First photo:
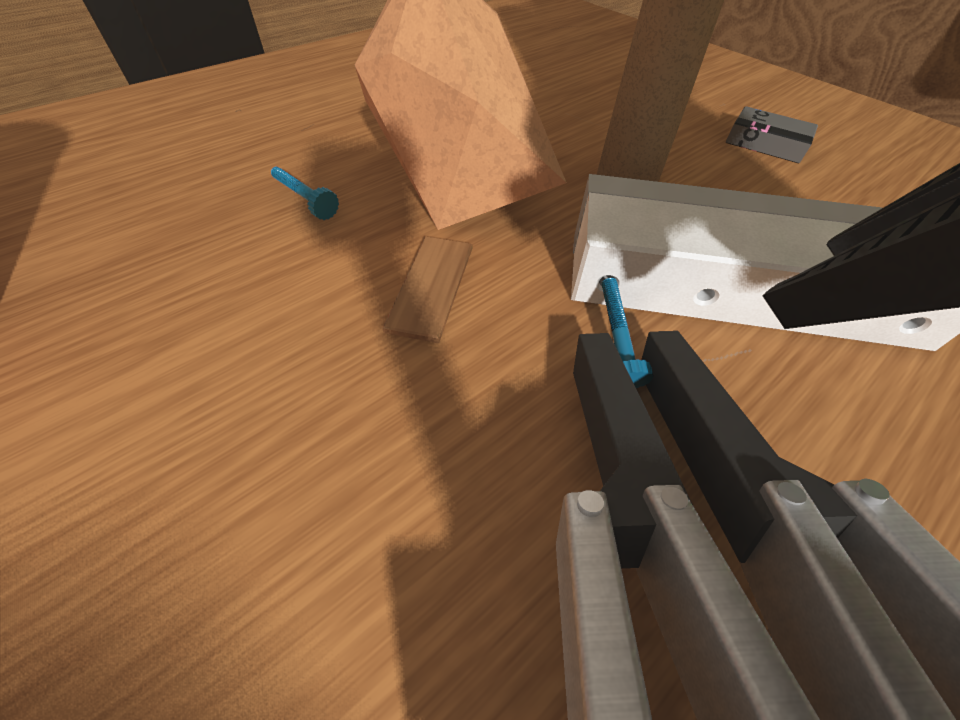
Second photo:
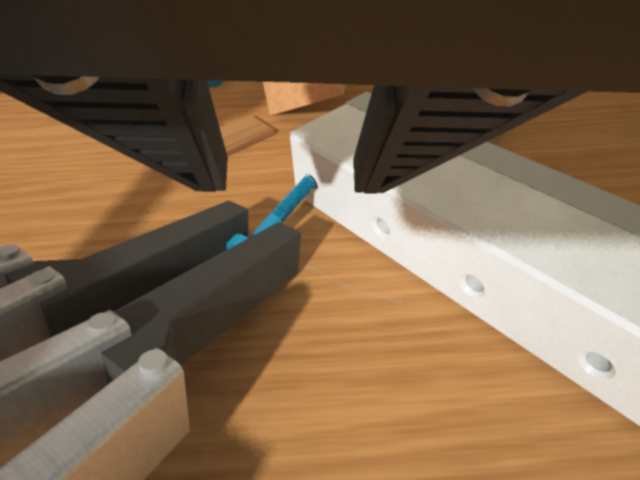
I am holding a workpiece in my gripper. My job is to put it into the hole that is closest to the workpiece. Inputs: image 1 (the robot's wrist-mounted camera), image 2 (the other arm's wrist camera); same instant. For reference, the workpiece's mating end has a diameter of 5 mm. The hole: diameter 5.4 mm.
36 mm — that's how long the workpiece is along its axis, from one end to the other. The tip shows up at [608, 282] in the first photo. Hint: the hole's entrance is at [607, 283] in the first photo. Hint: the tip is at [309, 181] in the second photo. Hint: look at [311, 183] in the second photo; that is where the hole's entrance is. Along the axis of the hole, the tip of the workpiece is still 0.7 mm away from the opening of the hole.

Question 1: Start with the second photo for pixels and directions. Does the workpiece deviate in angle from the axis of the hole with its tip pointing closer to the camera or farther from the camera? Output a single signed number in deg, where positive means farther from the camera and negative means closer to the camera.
+3.0
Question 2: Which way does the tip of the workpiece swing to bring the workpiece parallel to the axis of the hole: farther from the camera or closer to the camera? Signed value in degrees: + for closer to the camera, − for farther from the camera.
+3.0
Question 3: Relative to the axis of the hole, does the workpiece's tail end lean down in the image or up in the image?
down
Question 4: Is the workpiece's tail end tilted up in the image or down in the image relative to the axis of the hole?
down
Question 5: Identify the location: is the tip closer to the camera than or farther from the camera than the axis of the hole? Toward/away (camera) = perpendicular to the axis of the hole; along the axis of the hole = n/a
closer
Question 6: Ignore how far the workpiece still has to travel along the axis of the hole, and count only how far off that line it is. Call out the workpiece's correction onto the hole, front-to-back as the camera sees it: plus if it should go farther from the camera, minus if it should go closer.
+1.0 mm
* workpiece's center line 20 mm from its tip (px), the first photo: [621, 334]
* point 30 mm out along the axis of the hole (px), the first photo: [607, 354]
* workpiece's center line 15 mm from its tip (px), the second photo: [282, 211]
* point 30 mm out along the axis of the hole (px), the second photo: [238, 226]
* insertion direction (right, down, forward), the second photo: [0.74, -0.50, 0.46]
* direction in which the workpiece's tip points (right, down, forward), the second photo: [0.56, -0.70, 0.45]
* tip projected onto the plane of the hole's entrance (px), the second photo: [311, 180]
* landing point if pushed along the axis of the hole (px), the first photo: [608, 280]
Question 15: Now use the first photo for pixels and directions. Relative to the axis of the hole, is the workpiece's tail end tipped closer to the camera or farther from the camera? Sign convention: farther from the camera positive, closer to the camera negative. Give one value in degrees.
+11.7
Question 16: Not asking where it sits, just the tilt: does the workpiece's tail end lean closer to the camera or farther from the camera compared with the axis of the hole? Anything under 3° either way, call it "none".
farther
